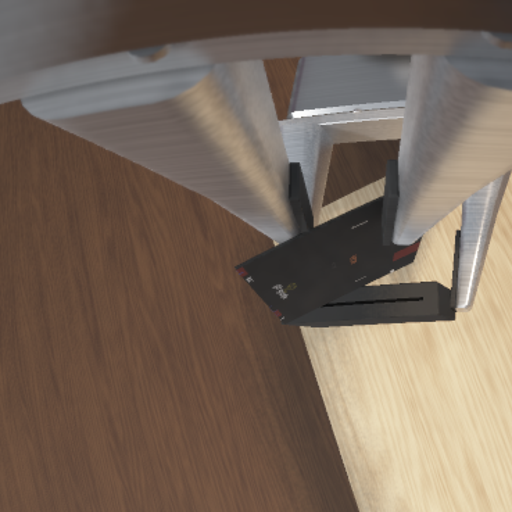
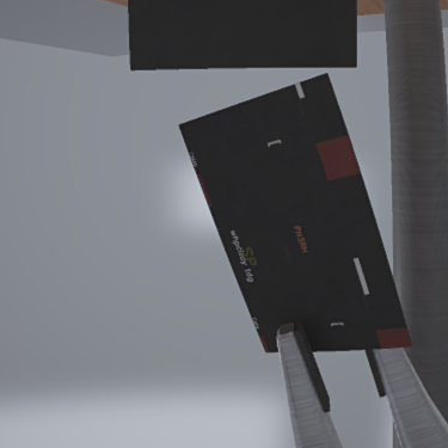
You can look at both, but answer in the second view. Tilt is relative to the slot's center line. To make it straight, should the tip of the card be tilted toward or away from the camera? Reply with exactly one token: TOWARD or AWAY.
TOWARD
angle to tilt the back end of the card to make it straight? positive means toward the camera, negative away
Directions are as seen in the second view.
-7°
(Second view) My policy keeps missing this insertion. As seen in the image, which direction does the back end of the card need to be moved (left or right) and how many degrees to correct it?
Left, 18 degrees
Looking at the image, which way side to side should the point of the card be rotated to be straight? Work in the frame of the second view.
Right
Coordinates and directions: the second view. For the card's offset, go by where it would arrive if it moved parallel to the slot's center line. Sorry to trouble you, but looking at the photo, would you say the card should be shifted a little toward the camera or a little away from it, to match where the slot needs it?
away
